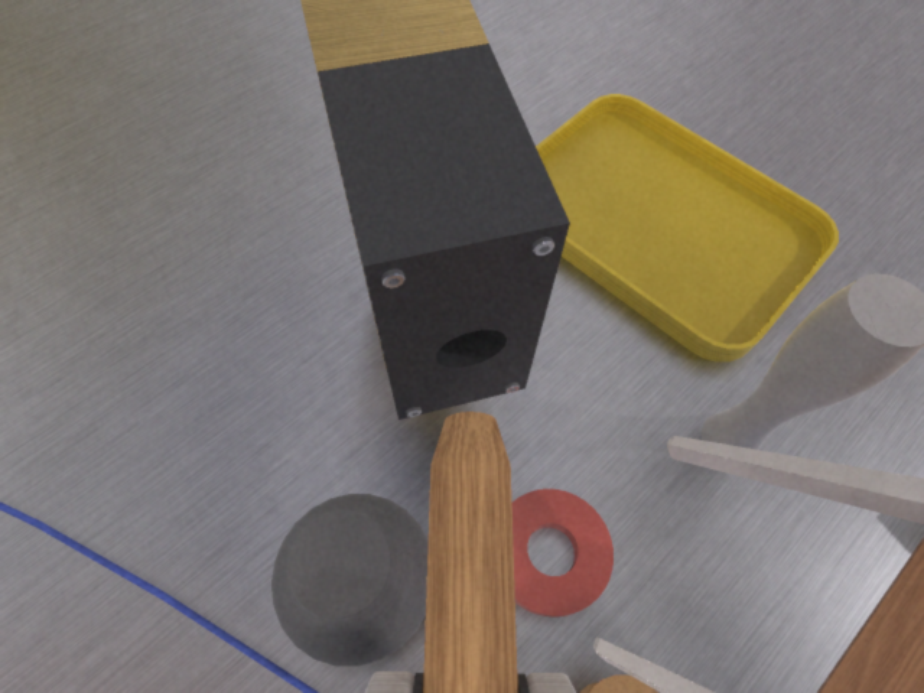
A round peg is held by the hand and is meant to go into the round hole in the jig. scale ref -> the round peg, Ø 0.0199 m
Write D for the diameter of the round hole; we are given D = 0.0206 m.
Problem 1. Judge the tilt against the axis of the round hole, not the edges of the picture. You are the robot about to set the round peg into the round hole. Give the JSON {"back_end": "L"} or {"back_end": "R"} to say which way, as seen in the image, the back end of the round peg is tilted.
{"back_end": "L"}
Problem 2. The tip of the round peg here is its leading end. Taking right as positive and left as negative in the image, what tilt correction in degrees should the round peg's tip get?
-15°
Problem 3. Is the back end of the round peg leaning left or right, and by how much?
Left, 15°
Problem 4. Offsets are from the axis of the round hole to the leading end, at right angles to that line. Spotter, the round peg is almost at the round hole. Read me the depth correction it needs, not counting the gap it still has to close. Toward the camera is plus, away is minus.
-3.6 mm
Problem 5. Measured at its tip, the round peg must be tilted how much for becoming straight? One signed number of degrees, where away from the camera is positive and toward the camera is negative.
-3°
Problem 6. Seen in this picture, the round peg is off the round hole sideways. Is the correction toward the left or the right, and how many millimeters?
Toward the right, 5.8 mm
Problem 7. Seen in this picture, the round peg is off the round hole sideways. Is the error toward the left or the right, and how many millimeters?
Toward the left, 5.8 mm
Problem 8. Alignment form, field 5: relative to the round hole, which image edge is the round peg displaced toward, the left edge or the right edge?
Left edge
